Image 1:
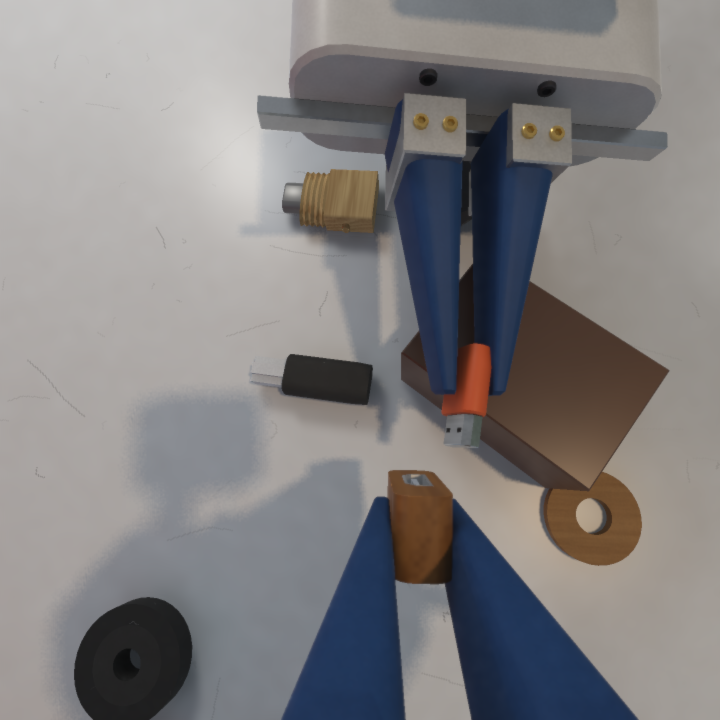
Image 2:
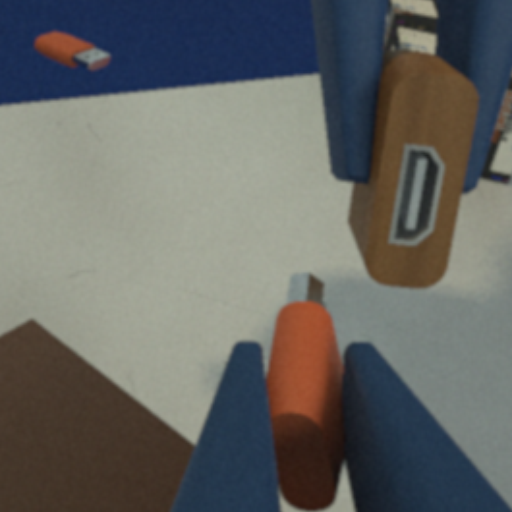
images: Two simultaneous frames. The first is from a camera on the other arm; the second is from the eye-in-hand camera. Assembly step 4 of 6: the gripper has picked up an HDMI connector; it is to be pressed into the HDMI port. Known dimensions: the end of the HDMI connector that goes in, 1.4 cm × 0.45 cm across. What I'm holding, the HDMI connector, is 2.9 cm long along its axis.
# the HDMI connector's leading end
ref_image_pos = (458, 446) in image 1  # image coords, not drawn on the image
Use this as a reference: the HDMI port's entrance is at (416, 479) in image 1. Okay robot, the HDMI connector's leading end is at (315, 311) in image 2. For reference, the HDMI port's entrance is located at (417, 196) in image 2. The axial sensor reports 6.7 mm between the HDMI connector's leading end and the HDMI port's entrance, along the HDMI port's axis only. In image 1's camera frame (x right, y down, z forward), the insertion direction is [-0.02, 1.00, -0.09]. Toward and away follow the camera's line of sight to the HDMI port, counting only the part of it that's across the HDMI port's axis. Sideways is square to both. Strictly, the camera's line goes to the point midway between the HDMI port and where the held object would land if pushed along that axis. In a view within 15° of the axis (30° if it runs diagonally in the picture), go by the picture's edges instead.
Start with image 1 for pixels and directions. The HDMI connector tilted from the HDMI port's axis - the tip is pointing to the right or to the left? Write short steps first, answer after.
Tip at (458, 446)
20 mm back along its center line: (467, 379)
If it were straight, that would be at (458, 377)
The difference has a component of 8.8 px to the right
At about 3.45 px/mm, that's 8.8 / 3.45 = 2.6 mm
Its rear end leans asin(2.6 / 20) = 7° that way, so its tip points to the left
=> left
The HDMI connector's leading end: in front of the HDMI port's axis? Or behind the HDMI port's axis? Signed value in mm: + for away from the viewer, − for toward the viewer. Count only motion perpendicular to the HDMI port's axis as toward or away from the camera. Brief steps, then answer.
Image 1: tip at (458, 446), HDMI port at (416, 479)
Image 2: tip at (315, 311), HDMI port at (417, 196)
Let g be the gap along the axis, d the offset away from image 1's camera, and s the offset to the right in image 1
s ≈ 11.1 mm
In image 1 it looks 9.8 mm out along the axis: 0.99 g + 0.17 d - 0.01 s = 9.8
In image 2 it looks -21.6 mm across the axis (right is positive): -0.75 d - 0.66 s = -21.6
Solving: g = 6.7 mm, d = 19.0 mm
=> +19.0
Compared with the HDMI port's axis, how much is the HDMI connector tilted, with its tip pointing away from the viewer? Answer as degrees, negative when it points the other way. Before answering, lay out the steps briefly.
If it were straight, the HDMI connector would be seen about 85° from end-on
It's seen about 95° from end-on
Its rear end leans 95 - 85 = 10° away from the viewer, so its tip points toward the viewer
=> -10
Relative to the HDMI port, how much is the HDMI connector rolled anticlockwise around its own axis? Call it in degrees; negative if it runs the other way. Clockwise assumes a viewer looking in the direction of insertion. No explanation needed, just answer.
+19
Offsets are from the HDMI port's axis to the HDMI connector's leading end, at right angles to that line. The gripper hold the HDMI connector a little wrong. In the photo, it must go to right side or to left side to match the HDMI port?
Left side
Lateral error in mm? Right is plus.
11.1 mm
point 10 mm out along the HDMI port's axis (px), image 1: (416, 438)
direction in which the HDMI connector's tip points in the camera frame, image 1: [-0.18, 0.96, -0.24]
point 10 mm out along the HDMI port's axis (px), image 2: (434, 222)
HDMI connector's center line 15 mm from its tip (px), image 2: (308, 380)
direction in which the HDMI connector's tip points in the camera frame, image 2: [0.18, -0.37, 0.91]
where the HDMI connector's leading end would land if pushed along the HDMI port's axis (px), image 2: (310, 290)
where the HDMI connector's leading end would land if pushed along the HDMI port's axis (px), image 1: (458, 470)
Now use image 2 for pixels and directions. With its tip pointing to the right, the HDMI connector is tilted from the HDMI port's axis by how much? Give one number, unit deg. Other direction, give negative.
+12
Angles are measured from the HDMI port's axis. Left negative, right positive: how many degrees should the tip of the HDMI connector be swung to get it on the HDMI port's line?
-12°
